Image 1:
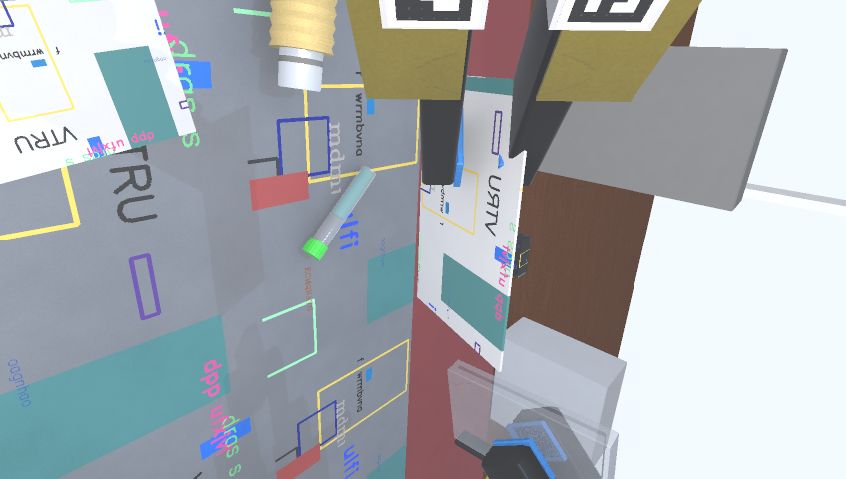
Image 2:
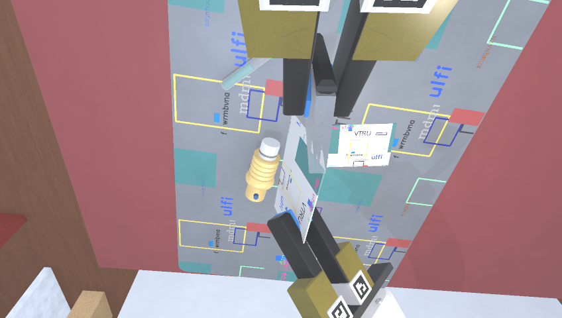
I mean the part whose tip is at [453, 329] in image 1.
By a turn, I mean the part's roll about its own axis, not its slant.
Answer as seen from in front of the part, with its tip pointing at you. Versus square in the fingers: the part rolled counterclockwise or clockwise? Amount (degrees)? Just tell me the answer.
clockwise, 30°
